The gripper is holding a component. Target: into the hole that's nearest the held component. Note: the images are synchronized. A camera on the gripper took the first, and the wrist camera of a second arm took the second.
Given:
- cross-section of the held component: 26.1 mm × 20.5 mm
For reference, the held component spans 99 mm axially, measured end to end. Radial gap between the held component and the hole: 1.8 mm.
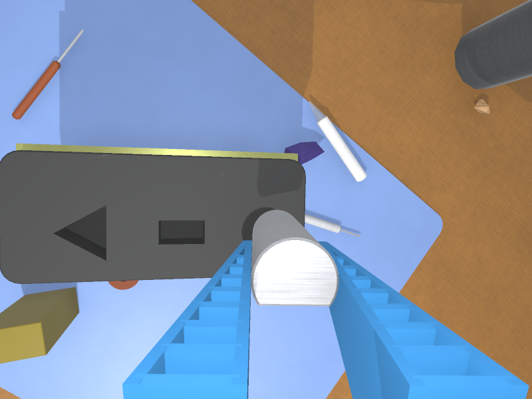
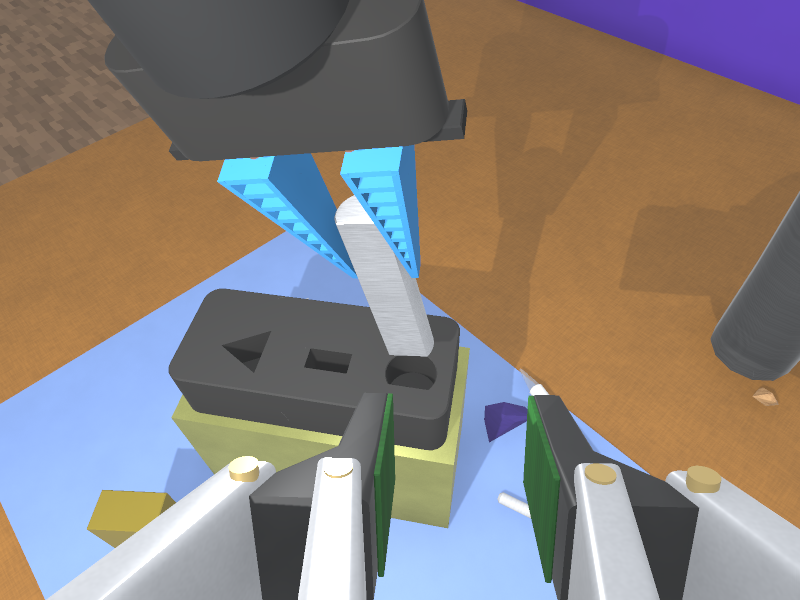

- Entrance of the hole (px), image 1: [266, 231]
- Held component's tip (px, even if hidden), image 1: [276, 233]
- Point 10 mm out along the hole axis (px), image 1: [270, 233]
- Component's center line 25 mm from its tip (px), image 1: [279, 240]
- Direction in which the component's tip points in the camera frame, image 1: [-0.03, -0.06, 1.00]
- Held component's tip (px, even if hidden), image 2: [410, 345]
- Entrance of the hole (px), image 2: [411, 372]
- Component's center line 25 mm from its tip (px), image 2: [401, 317]
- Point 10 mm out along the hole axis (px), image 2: [410, 363]
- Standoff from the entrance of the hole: 24.9 mm
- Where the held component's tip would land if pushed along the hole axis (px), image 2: [411, 369]
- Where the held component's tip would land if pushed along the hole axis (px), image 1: [266, 227]
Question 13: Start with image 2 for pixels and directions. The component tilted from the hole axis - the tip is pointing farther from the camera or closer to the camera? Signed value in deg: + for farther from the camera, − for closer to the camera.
-2
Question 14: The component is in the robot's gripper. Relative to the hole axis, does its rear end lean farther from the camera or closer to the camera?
Farther
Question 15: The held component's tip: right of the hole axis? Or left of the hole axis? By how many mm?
0.6 mm right
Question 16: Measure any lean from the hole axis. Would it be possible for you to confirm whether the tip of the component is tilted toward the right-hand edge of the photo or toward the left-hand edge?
It is tilted toward the right-hand edge.
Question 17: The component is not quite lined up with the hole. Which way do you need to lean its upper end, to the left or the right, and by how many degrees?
To the right, 10°
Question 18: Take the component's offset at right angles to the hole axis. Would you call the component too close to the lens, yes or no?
No
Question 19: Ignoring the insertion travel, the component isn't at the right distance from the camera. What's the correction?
Bring it closer to the camera.
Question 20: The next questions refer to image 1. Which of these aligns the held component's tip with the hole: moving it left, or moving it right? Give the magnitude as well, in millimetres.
0.1 mm left
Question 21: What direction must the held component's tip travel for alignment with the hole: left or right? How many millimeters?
0.1 mm left
